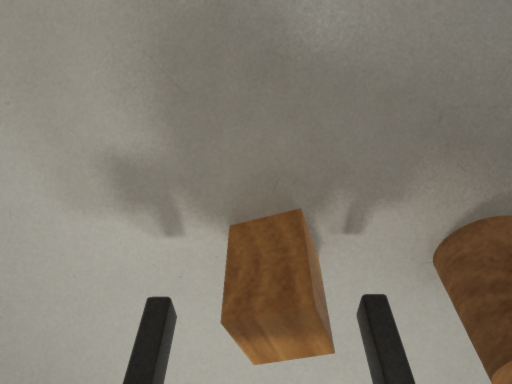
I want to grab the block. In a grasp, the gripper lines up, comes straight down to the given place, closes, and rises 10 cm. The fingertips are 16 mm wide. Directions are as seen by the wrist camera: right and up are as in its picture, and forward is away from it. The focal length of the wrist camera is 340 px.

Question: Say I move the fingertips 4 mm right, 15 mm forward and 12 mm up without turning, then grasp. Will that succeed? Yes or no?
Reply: Yes
